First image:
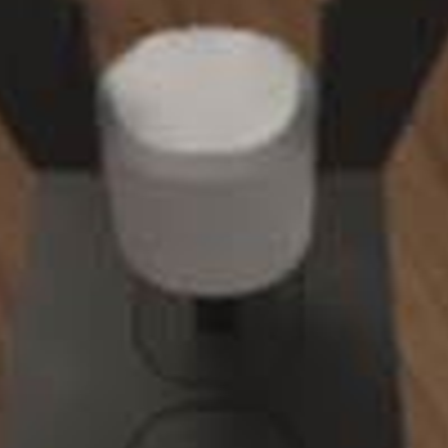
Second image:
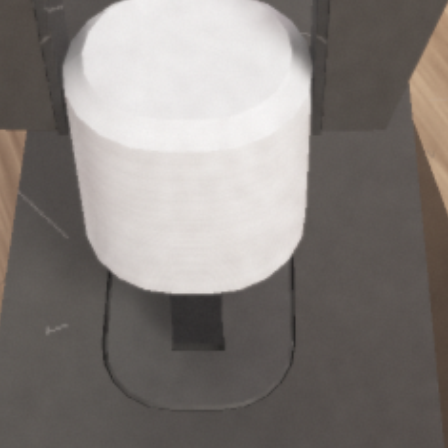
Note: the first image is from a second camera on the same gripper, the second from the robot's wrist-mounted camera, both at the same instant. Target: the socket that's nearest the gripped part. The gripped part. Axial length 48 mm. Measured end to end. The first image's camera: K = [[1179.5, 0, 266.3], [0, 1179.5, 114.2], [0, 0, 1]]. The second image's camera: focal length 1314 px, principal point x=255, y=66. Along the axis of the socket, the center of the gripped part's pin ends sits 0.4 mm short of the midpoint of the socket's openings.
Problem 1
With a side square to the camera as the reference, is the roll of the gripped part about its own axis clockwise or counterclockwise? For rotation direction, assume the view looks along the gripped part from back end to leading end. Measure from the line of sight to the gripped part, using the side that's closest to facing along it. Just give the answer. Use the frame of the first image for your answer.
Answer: Clockwise
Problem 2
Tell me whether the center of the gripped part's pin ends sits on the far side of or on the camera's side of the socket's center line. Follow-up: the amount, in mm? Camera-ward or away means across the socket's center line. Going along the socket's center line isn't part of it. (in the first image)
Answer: 0.1 mm to the camera's side
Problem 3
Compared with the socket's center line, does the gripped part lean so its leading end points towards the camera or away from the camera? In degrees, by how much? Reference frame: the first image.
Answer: 2° away
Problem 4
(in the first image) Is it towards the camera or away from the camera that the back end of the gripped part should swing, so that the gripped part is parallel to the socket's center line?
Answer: Away
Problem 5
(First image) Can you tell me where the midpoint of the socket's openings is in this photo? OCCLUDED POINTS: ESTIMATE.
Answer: x=219, y=291
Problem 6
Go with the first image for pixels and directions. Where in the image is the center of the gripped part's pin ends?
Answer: x=219, y=290
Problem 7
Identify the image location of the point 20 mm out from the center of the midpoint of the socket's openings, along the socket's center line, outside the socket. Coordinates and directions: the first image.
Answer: x=215, y=214
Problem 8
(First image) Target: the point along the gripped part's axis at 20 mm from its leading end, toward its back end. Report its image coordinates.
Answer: x=214, y=217
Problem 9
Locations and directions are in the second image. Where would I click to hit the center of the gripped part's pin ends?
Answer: x=199, y=298
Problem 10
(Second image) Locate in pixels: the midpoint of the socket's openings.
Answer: x=200, y=300
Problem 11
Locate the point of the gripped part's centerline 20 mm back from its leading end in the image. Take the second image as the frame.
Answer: x=195, y=208
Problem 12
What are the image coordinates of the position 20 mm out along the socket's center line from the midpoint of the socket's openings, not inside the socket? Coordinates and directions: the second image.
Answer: x=194, y=216
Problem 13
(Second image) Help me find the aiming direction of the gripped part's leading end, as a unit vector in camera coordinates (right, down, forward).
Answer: [0.00, 0.67, 0.74]
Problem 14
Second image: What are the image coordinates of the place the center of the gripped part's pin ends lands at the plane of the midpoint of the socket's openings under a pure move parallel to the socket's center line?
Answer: x=199, y=300
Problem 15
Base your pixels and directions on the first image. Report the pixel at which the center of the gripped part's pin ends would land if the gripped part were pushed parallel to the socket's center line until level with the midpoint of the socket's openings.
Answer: x=219, y=291
